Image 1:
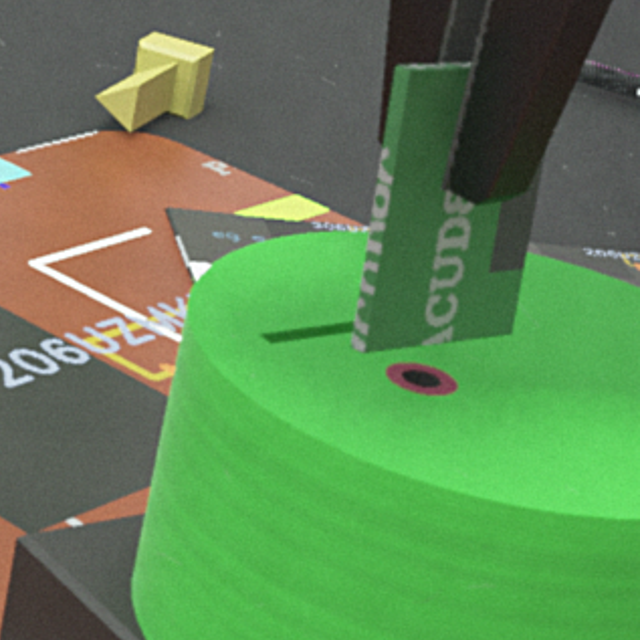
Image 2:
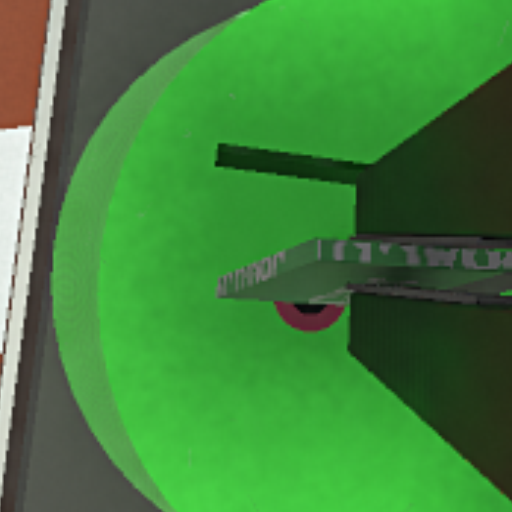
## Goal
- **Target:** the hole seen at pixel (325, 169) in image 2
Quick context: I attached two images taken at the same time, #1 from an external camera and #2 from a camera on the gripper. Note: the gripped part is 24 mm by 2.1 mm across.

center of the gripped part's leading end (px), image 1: (432, 341)
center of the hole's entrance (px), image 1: (346, 327)
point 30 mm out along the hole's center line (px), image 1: (401, 90)
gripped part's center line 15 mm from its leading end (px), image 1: (454, 214)
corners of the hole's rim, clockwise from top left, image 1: (257, 334), (417, 311), (431, 321), (271, 343)
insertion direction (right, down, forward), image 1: [-0.11, 0.89, 0.43]
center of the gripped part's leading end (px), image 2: (325, 294)
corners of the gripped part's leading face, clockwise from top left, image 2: (216, 278), (432, 291), (432, 310), (216, 298)
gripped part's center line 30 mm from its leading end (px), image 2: (434, 259)
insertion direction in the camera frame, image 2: [-0.15, 0.04, 0.99]
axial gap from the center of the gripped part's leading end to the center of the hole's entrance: 4.7 mm
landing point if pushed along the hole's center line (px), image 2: (314, 293)
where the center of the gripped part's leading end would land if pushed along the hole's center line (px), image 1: (423, 378)
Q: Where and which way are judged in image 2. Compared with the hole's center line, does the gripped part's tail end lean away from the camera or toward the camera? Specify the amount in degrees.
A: away, 4°
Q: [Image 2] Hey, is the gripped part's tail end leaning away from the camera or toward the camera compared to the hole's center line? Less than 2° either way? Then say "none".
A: away
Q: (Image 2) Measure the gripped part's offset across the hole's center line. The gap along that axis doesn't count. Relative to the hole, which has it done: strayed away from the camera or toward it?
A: toward
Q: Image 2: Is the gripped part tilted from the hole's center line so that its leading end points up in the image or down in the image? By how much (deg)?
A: down, 8°
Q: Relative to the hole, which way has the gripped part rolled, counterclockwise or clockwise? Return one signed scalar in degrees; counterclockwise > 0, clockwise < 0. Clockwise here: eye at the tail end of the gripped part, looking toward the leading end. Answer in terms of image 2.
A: 4
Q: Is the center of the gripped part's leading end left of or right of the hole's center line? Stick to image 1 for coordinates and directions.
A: right
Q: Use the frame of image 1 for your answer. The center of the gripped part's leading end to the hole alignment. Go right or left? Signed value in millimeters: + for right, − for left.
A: -9.9
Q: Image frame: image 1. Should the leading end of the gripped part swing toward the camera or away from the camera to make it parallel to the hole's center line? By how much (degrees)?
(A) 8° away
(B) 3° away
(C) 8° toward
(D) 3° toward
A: A
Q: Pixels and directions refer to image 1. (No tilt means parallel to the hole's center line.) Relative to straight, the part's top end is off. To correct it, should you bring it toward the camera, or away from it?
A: toward
